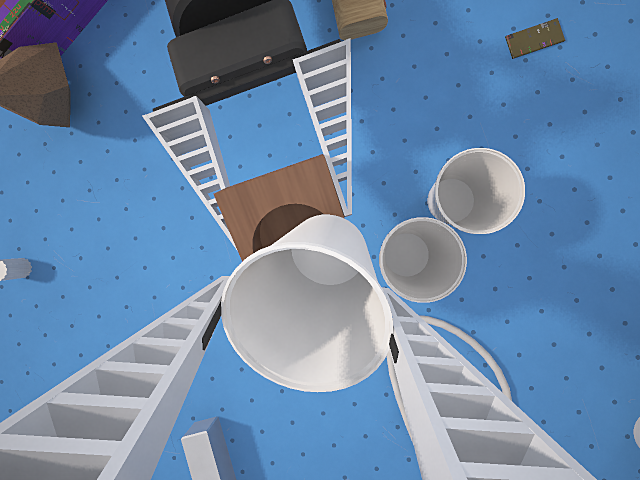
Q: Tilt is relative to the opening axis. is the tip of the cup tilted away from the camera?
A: no
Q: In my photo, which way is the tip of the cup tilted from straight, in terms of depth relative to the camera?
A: Toward the camera
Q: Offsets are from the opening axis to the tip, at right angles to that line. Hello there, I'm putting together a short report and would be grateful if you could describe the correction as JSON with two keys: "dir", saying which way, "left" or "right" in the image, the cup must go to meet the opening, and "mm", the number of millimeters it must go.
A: {"dir": "left", "mm": 17}
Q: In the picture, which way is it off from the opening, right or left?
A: right
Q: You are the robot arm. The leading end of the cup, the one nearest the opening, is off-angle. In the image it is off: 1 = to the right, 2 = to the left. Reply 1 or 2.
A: 1
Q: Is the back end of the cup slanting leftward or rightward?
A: It slants leftward.
